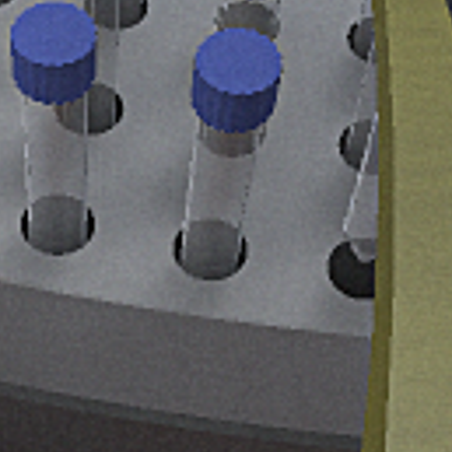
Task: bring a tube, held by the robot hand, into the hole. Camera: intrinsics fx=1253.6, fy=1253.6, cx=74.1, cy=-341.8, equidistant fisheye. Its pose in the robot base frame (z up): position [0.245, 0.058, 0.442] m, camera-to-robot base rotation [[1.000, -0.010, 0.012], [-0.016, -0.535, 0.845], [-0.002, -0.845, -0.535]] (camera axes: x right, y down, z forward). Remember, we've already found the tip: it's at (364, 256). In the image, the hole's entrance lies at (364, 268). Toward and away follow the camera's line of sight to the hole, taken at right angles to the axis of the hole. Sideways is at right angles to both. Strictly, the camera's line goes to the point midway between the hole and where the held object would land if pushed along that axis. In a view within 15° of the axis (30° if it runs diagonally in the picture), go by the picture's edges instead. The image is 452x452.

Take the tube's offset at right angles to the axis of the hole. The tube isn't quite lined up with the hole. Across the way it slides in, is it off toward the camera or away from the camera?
away
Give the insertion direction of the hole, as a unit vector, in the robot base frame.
[0.00, 0.00, -1.00]
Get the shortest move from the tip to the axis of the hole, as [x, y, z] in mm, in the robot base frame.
[0.0, -1.5, 0.0]
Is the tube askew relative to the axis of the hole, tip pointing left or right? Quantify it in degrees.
0°
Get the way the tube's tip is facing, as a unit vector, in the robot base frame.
[0.00, 0.00, -1.00]
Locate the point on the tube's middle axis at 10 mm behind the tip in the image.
(374, 225)
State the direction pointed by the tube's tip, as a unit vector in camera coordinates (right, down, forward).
[0.01, 0.84, 0.54]
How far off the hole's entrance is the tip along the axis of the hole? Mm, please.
2 mm
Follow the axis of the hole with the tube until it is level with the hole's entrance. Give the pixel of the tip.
(362, 260)
